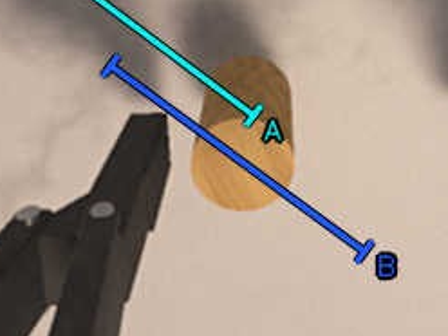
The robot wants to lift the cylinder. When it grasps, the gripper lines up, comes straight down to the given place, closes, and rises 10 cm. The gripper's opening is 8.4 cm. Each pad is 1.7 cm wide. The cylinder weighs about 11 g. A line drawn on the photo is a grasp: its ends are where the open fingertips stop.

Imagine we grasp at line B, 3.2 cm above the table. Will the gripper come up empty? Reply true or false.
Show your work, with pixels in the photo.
Open fingertips: (110, 65) and (364, 251)
Way in: clear.
The fingers overlap it by 0.3 cm from their tips.
Width at the pads: 2.5 cm
Once gripped, the pads press on it head-on.
Weight: about 11 g
Center of mass: (245, 127), 0.1 cm horizontally from the middle of where it's gripped
The pads can hold that.
Answer: false
